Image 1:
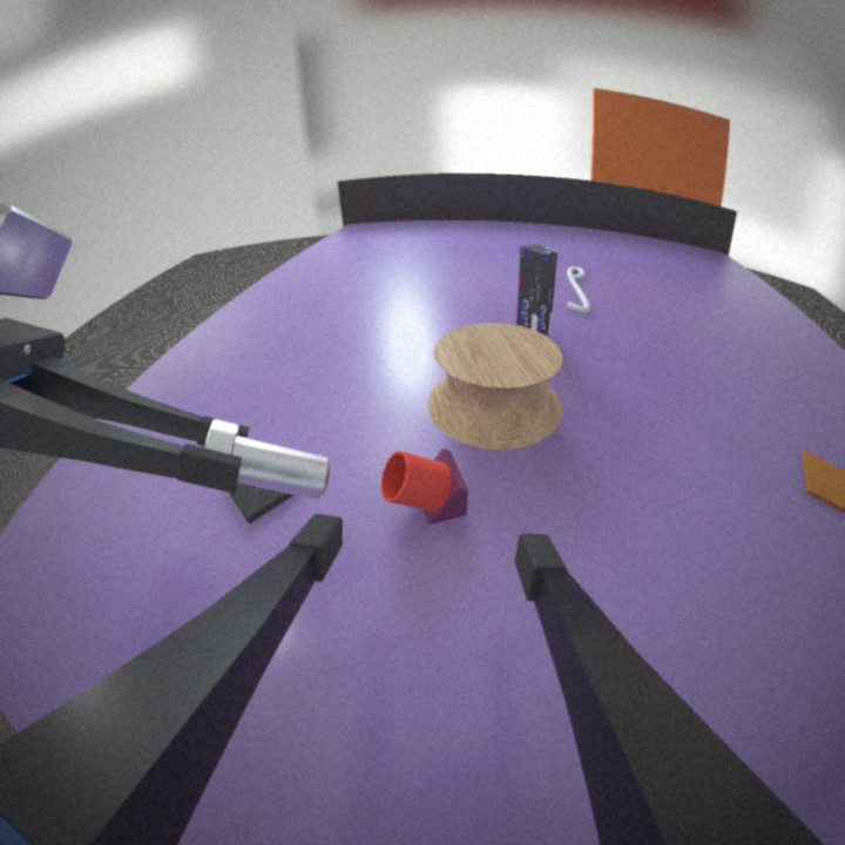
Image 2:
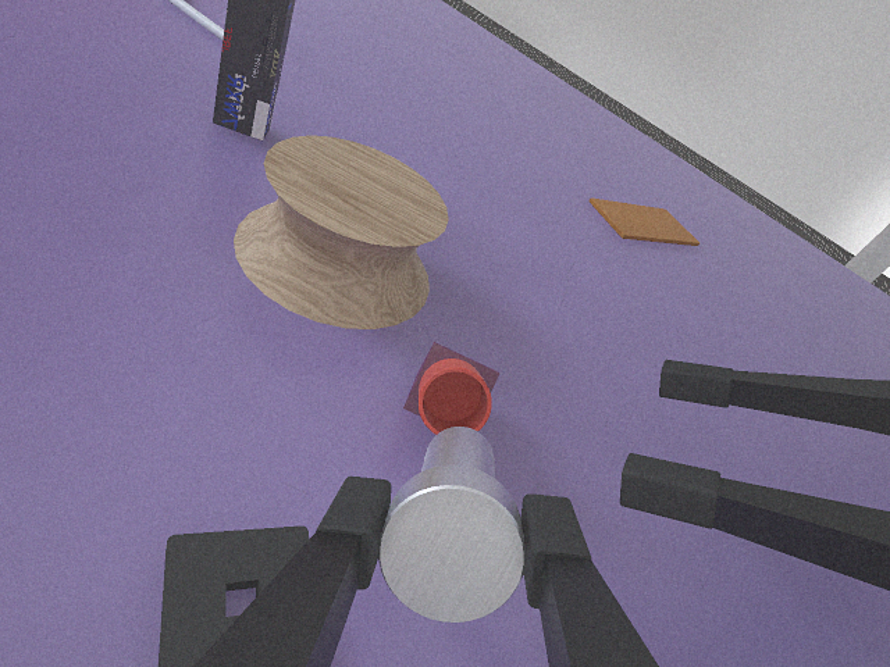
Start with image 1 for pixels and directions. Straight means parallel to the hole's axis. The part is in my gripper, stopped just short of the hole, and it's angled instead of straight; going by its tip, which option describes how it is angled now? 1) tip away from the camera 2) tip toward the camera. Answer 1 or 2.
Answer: 2
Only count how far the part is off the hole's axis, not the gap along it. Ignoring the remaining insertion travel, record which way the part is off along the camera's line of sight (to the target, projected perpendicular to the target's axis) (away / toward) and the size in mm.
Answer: Away, 2.9 mm
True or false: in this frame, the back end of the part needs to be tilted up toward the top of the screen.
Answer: True
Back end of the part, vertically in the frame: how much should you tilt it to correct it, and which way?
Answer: 2°, up
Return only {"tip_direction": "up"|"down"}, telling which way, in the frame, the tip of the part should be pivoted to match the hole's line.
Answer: {"tip_direction": "down"}
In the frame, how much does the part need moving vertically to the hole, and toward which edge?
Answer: 8.7 mm, toward the top edge
